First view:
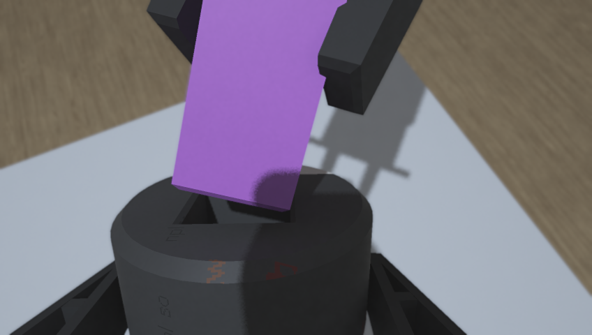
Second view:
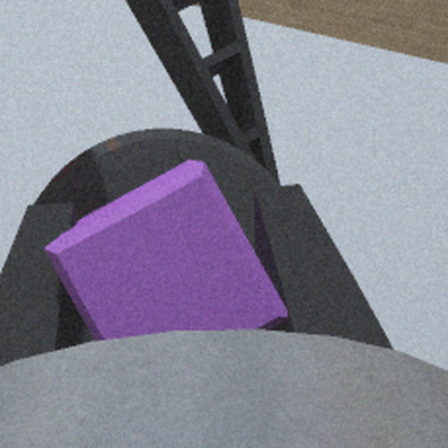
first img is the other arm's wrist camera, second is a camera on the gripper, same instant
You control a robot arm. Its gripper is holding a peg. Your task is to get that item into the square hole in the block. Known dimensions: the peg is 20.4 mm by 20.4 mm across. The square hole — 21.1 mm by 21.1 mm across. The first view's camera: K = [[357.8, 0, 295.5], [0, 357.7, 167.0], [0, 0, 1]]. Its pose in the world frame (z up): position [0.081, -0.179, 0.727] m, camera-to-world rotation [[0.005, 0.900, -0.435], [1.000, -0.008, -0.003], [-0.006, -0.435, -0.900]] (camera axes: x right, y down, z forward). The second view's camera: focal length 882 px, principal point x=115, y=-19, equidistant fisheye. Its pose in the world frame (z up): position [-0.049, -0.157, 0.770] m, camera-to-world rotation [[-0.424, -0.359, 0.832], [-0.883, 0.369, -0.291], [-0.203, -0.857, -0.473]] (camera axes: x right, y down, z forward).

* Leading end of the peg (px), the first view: x=237, y=183
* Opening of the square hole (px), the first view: x=241, y=198
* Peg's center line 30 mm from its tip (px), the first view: x=272, y=27
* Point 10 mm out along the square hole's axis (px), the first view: x=238, y=154
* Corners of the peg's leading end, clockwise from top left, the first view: x=200, y=161, x=281, y=179, x=281, y=211, x=178, y=189
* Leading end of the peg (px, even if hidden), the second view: x=165, y=239
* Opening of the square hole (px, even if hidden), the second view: x=173, y=268
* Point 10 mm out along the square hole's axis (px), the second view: x=186, y=266
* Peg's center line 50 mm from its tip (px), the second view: x=167, y=280
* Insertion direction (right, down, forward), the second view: [-0.16, 0.35, 0.92]
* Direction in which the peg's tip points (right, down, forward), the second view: [0.05, 0.20, 0.98]
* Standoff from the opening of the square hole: 5.6 mm
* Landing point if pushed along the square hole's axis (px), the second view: x=158, y=241
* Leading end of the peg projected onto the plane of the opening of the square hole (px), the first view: x=238, y=209

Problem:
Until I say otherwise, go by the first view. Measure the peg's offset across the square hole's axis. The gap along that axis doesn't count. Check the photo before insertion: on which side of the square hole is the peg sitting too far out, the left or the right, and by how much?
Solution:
The left, 0.8 mm

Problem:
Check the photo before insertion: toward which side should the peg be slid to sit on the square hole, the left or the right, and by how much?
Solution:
The right, 0.8 mm

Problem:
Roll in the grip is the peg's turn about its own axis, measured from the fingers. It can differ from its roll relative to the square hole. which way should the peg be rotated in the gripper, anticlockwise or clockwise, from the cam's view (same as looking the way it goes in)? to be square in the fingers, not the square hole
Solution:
clockwise

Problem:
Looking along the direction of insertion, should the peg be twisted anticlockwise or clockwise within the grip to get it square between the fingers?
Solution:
clockwise

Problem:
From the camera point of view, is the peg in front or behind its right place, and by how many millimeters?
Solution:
In front, 5.4 mm

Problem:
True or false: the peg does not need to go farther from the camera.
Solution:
False

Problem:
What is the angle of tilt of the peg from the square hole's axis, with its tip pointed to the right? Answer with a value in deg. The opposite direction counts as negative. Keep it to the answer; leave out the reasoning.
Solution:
-15

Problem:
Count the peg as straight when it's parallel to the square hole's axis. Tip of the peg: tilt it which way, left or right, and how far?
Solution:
15° to the right

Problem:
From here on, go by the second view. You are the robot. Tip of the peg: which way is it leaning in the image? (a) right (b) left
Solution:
a

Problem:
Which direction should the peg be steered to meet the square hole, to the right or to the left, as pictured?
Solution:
It should be steered to the right.
